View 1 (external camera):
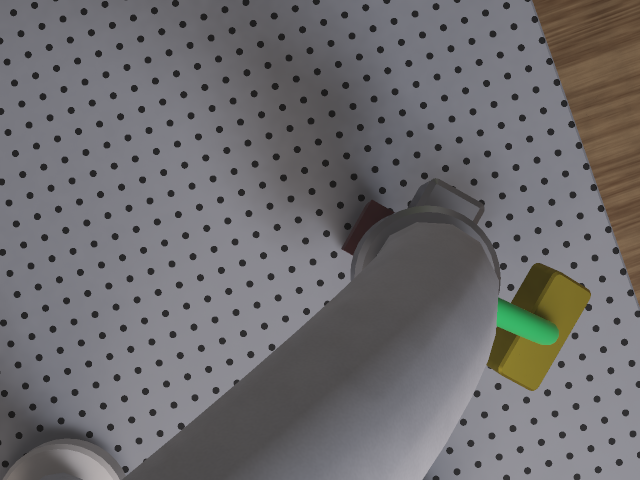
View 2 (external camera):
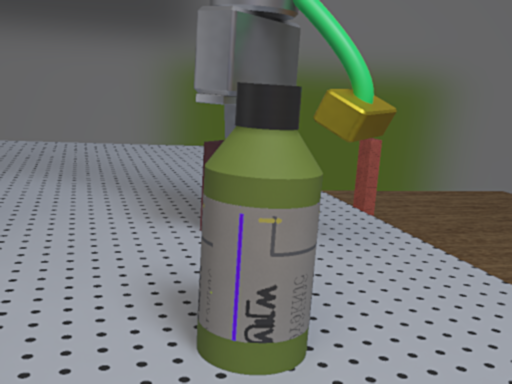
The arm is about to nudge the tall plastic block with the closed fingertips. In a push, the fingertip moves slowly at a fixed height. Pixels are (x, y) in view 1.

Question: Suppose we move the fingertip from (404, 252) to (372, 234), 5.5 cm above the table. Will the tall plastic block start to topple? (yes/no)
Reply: yes
